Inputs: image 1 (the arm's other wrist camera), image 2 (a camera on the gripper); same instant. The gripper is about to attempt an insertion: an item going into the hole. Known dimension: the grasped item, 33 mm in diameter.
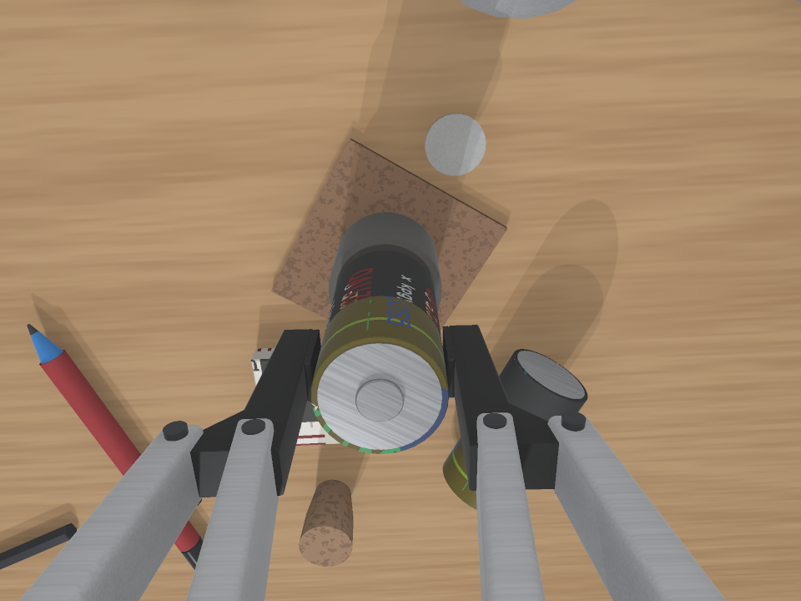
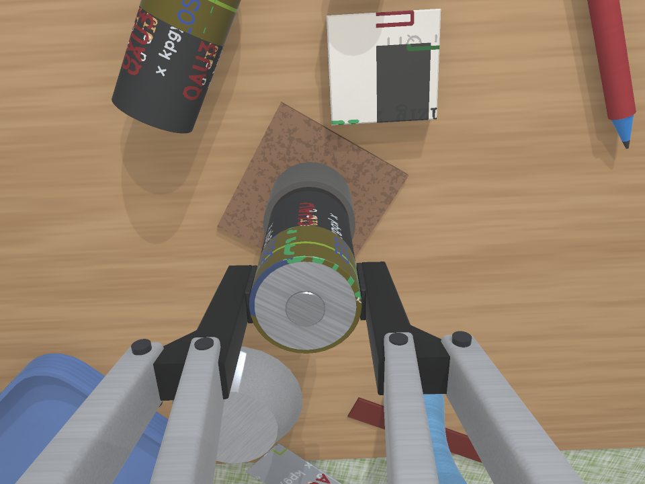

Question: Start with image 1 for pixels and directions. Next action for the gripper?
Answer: It's lined up and straight, so guide it straight in.
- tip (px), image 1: (385, 297)
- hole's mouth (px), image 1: (385, 291)
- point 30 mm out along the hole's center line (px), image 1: (383, 331)
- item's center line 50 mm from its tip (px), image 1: (381, 375)
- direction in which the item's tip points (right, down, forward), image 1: [0.00, -0.40, 0.92]
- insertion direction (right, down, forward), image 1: [0.00, -0.40, 0.92]
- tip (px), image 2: (309, 229)
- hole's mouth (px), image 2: (309, 225)
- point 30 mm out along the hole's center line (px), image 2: (307, 256)
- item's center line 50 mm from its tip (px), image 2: (306, 289)
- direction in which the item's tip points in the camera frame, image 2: [-0.01, -0.40, 0.92]
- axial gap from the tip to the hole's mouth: 4.6 mm
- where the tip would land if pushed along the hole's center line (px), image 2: (309, 225)
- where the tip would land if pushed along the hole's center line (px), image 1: (385, 291)

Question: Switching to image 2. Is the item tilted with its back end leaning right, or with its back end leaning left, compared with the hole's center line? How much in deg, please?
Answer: 0°

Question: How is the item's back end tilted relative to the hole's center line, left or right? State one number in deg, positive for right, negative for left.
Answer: 0
